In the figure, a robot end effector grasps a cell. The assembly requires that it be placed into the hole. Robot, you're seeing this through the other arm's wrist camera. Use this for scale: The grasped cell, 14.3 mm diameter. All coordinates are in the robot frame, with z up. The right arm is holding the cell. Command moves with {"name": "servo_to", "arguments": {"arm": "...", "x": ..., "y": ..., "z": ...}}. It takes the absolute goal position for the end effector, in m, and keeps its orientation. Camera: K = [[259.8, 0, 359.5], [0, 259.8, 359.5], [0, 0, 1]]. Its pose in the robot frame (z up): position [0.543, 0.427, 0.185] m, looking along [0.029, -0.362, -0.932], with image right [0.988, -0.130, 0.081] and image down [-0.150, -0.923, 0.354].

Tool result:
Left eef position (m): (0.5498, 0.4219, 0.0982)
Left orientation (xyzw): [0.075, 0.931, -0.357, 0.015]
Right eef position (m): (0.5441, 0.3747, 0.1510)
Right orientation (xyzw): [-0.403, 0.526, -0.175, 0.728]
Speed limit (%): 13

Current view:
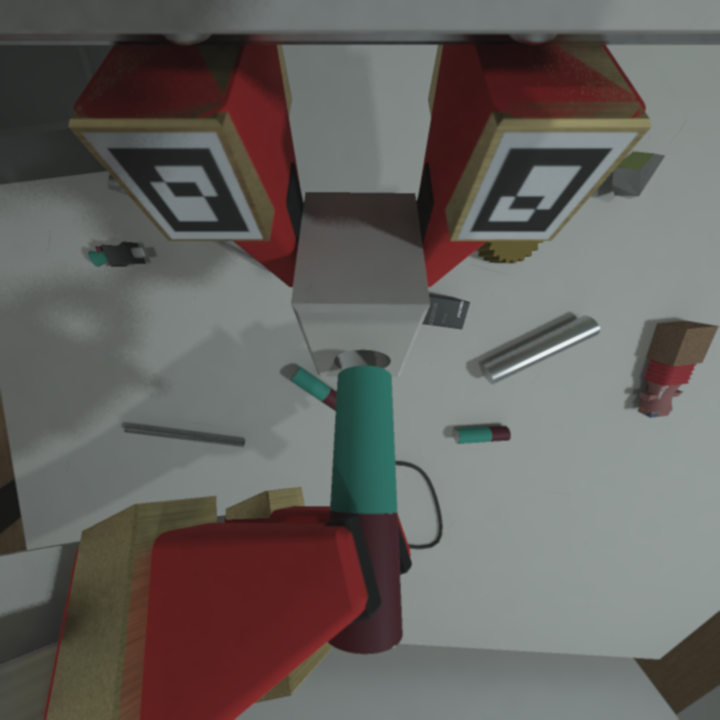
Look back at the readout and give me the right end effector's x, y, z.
(0.5441, 0.3747, 0.1510)
